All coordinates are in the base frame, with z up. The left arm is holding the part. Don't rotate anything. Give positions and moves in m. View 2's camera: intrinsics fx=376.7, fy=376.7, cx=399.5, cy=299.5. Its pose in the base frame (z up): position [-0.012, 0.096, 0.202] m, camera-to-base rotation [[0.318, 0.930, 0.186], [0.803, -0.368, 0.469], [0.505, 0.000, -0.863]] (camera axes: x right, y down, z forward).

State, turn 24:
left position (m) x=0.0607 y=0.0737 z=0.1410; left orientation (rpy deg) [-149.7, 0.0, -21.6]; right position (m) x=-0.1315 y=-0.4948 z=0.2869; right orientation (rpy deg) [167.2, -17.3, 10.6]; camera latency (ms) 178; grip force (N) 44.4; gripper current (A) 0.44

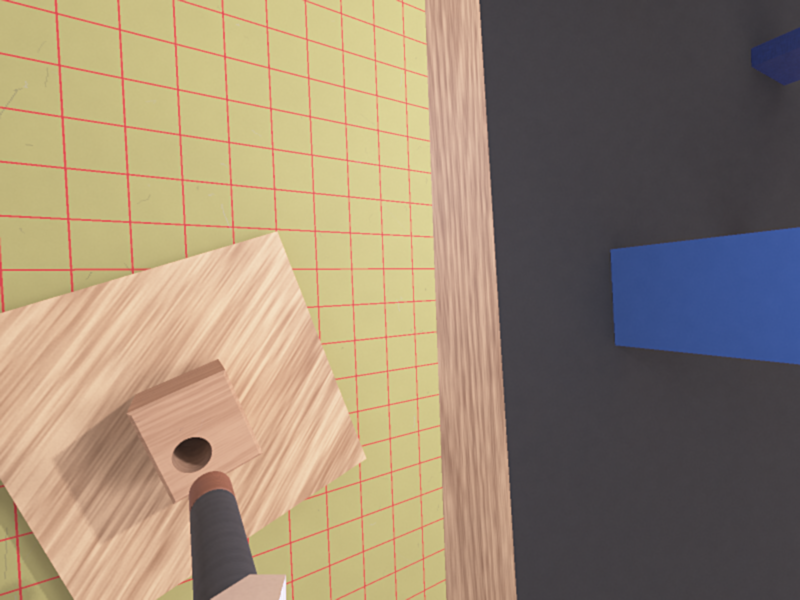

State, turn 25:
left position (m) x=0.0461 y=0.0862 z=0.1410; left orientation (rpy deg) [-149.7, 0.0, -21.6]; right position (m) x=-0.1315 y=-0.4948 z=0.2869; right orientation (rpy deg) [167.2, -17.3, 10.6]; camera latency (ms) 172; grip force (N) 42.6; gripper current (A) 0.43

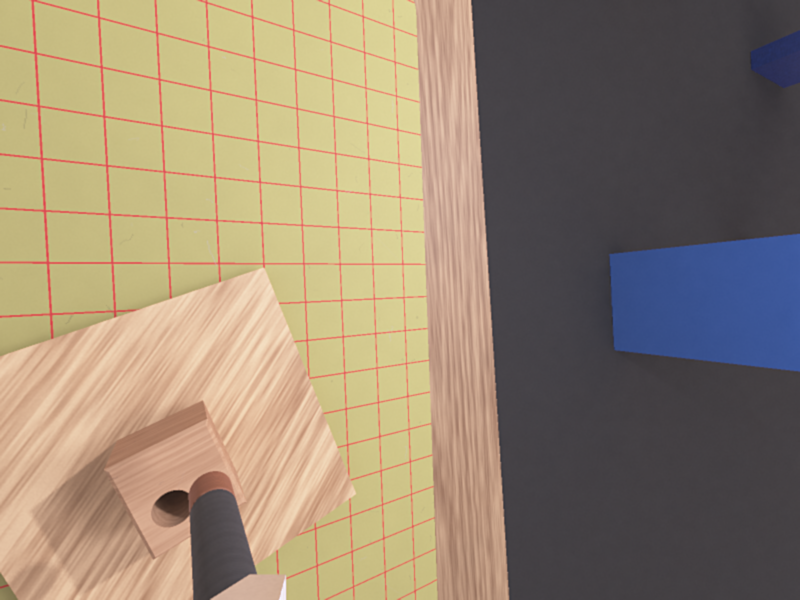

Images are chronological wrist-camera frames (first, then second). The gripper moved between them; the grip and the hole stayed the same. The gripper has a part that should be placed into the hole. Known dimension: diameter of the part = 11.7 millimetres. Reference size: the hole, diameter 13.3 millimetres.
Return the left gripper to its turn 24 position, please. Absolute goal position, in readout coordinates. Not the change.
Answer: x=0.0607 y=0.0737 z=0.1410
